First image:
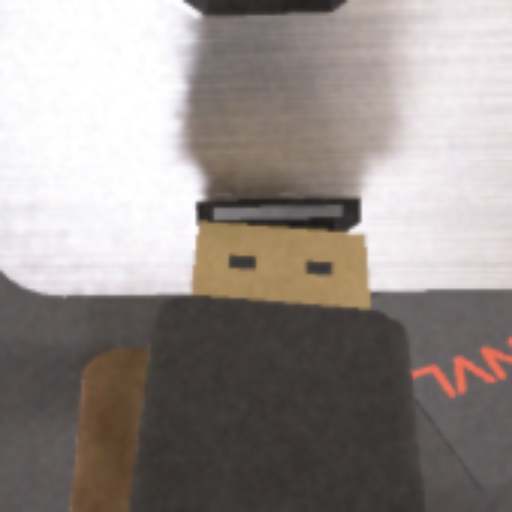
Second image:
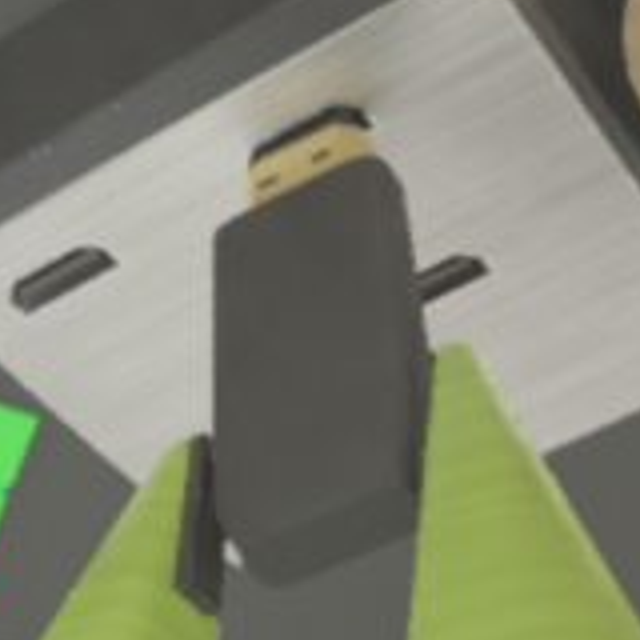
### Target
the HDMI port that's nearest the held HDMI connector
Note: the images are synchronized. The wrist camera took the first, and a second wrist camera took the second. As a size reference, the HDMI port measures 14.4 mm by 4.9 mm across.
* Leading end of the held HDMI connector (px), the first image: (280, 245)
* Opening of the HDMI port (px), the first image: (278, 219)
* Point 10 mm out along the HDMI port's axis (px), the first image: (284, 314)
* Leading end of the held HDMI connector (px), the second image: (303, 159)
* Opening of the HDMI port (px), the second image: (304, 142)
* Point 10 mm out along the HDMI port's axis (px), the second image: (303, 203)
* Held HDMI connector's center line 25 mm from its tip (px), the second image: (315, 323)
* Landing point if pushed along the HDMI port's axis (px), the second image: (304, 142)
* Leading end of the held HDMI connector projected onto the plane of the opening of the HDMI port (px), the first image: (278, 219)

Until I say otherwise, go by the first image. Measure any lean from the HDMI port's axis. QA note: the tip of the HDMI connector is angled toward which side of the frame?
Right

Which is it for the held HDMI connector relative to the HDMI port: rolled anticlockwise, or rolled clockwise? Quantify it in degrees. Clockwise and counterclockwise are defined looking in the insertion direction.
4° clockwise
